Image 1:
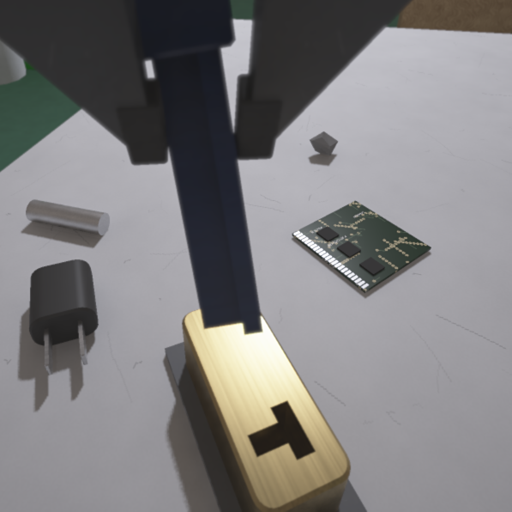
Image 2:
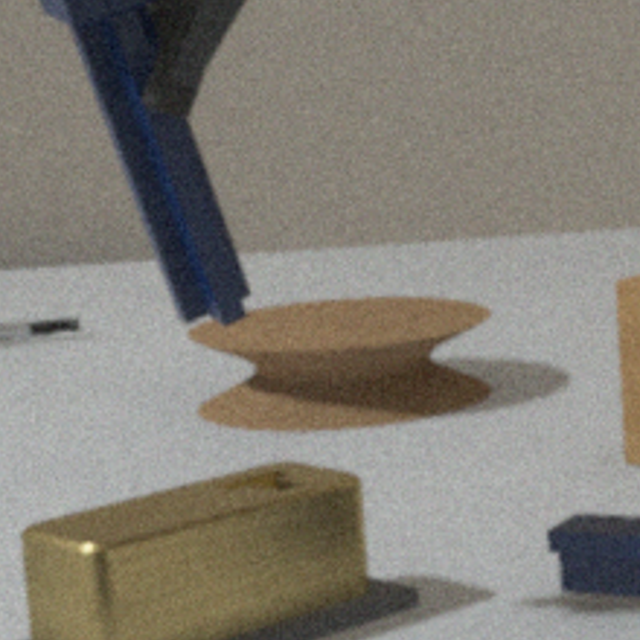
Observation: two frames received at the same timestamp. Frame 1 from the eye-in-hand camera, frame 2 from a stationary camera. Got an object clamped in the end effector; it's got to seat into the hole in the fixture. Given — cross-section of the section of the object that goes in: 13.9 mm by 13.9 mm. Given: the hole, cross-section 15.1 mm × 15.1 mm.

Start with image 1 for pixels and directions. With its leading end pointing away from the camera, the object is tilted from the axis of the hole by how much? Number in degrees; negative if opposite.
-16
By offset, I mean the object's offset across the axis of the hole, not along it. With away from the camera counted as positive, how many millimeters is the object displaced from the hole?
8 mm
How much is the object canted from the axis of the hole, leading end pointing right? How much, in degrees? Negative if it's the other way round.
10
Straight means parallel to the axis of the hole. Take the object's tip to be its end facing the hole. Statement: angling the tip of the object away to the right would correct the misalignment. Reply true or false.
false
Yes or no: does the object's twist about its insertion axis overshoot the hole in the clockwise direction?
Yes
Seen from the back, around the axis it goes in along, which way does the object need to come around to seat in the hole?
Counterclockwise
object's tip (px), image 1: (231,319)
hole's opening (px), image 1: (276,435)
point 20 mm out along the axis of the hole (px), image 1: (281,395)
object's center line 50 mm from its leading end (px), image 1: (197,118)
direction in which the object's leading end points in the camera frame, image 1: [0.16, 0.94, 0.29]
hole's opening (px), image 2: (269,483)
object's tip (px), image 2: (224,313)
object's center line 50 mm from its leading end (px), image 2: (135,73)
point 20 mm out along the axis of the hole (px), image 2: (261,384)
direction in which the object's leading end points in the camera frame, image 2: [0.25, 0.89, 0.39]
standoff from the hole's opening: 0.037 m
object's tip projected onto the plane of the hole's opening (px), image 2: (238,502)
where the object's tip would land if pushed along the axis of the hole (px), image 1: (232,401)
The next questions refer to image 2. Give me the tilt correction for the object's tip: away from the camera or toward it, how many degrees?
Toward the camera, 12°
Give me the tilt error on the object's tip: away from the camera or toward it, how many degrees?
Away from the camera, 12°
